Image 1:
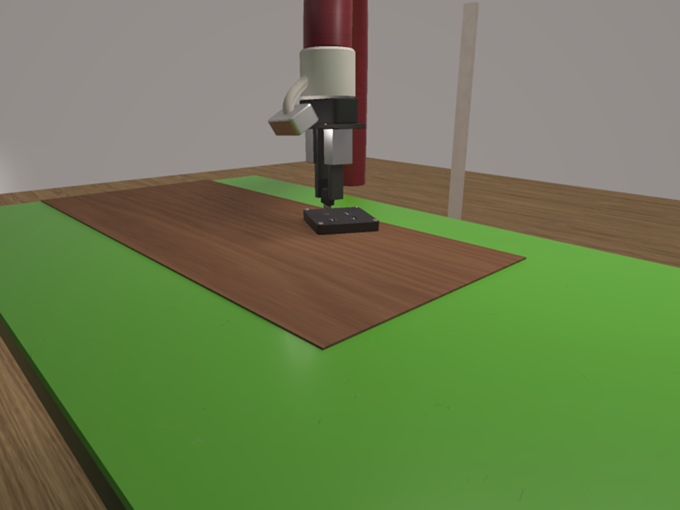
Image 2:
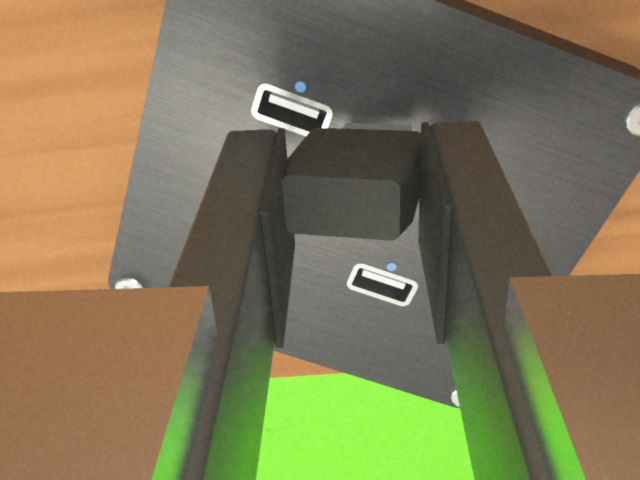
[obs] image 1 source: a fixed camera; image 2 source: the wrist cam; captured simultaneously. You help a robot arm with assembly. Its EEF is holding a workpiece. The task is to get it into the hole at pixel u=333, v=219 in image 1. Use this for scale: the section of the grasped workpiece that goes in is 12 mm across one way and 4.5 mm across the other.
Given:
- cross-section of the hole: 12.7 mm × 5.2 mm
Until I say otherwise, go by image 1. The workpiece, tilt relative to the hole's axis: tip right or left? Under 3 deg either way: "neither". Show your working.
Tip at [327, 211]
10 mm back along its center line: [327, 205]
If it were straight, that would be at [327, 204]
The difference has a component of 0.3 px right
At about 0.74 px/mm, that's 0.3 / 0.74 = 0.4 mm
Its rear end leans asin(0.4 / 10) = 2° that way, so its tip points left
=> neither
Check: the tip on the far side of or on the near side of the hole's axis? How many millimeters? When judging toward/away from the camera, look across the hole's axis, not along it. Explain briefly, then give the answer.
Image 1: tip at [327, 211], hole at [333, 219]
Image 2: tip at [378, 135], hole at [291, 112]
Let g be the gap along the axis, d the offset away from image 1's camera, and s the offset to the right in image 1
s ≈ -8.1 mm
In image 1 it looks 9.9 mm out along the axis: 0.97 g + 0.24 d = 9.9
In image 2 it looks 16.0 mm across the axis (right is positive): 0.97 d - 0.26 s = 16.0
Solving: g = 6.7 mm, d = 14.3 mm
=> Far side, 14.3 mm
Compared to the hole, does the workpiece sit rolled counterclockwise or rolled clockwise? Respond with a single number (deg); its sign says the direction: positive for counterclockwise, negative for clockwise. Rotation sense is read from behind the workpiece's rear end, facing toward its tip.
22
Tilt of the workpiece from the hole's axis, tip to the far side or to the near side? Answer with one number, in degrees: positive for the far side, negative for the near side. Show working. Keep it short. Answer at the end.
If it were straight, the workpiece would be seen about 77° from end-on
It's seen about 67° from end-on
Its rear end leans 77 - 67 = 10° to the near side, so its tip points to the far side
=> 10
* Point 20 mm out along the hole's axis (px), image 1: [333, 204]
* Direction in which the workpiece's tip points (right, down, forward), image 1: [-0.05, 0.89, 0.45]
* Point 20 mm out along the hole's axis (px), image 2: [277, 155]
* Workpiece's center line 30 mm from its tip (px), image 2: [343, 202]
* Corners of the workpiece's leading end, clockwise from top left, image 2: [345, 122], [412, 124], [411, 148], [346, 146]
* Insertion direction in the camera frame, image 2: [0.08, -0.51, 0.86]
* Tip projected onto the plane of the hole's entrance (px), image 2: [378, 122]
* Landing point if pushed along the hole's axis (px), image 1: [327, 216]
